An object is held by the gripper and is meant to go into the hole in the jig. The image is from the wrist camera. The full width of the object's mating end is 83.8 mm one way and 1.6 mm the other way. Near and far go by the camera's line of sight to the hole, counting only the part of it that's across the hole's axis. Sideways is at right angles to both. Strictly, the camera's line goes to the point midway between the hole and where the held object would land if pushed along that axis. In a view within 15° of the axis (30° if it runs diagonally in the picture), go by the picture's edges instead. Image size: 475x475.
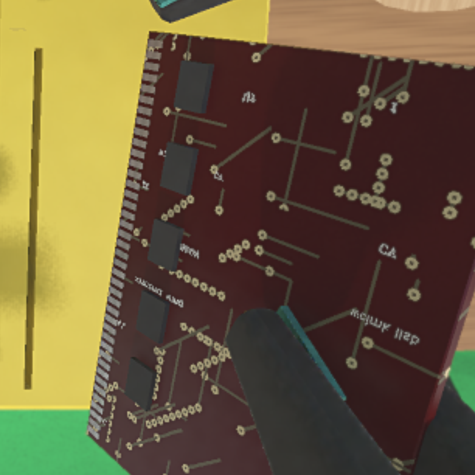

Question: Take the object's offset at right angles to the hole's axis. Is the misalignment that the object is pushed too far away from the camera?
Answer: Yes
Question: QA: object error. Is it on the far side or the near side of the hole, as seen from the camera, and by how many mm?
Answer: Far side, 6.1 mm
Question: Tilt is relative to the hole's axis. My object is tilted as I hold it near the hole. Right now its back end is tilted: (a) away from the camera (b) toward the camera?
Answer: a
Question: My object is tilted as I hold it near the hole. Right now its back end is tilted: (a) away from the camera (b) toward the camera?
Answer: a
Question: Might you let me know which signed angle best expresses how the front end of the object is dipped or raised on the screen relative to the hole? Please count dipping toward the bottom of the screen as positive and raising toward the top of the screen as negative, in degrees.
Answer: -3°
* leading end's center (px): [117, 249]
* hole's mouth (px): [33, 223]
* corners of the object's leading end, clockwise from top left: [146, 42], [153, 42], [93, 424], [86, 425]
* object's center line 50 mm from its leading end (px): [366, 381]
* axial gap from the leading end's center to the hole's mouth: 34.5 mm
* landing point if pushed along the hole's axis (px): [60, 223]
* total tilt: 20°
